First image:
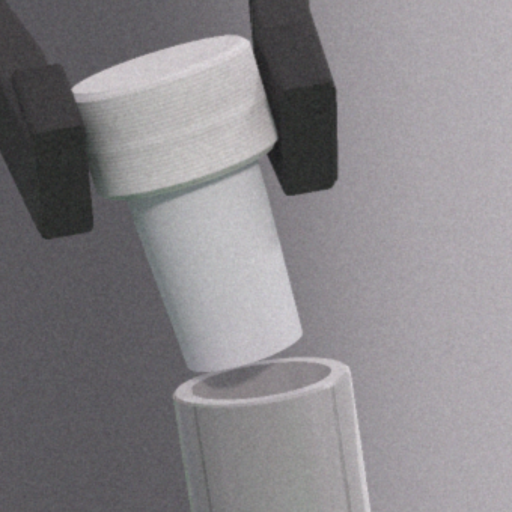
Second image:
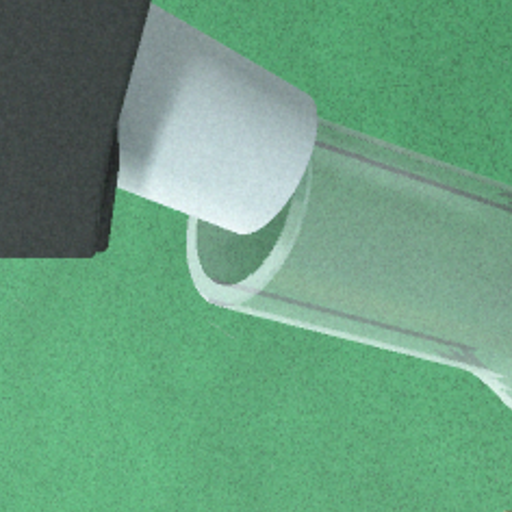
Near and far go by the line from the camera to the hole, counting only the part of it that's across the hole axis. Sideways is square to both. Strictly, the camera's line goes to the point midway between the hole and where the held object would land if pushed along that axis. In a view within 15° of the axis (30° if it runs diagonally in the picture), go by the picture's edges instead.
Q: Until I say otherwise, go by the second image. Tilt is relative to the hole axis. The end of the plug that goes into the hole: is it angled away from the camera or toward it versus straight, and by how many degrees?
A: Toward the camera, 6°
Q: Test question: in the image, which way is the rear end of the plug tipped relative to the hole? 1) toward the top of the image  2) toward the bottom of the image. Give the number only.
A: 1
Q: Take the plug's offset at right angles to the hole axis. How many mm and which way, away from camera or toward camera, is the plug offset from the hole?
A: 7.1 mm toward the camera.
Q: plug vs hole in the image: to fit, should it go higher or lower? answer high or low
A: low
